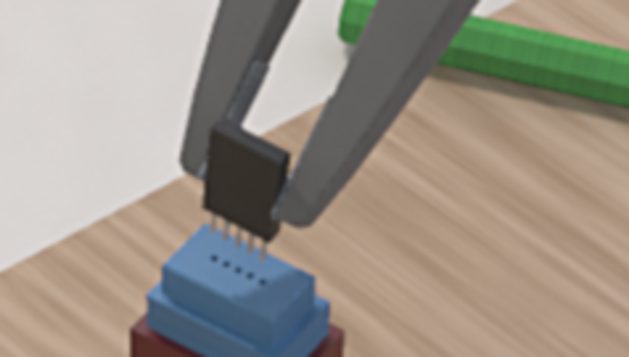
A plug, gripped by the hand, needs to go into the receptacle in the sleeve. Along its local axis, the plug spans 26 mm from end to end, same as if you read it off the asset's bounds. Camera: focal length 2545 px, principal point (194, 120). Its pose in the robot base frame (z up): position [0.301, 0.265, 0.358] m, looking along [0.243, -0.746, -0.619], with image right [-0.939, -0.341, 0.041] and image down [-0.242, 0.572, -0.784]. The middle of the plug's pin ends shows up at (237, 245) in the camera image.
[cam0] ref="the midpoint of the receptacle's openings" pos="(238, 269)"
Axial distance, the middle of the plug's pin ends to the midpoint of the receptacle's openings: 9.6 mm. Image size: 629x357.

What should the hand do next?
Swing the plug's rear end 4.4 degrees left and 3.0 degrees to the far side, pivoting on its tip. Move the plug 3.7 mm to the far side. Then slide it straight in.
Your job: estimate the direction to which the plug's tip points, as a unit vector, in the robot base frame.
[0.07, -0.10, -0.99]
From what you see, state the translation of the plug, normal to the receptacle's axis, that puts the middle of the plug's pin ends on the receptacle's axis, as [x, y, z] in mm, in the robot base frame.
[1.0, -3.5, 0.2]
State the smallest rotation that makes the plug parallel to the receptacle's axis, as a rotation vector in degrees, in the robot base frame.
[1, 5, 0]
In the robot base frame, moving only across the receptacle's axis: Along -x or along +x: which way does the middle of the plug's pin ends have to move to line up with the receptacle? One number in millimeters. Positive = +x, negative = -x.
1.0
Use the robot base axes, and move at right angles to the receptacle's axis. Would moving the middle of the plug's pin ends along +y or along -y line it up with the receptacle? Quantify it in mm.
-y, 3.5 mm
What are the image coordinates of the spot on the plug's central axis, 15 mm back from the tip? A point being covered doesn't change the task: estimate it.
(245, 185)
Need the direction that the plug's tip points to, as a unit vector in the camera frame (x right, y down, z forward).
[-0.07, 0.71, 0.70]
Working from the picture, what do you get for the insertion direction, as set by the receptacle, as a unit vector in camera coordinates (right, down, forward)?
[0.00, 0.74, 0.67]
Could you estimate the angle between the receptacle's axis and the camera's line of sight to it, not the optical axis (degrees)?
44.8 degrees
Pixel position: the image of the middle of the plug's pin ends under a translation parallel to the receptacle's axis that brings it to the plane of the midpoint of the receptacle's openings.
(236, 284)
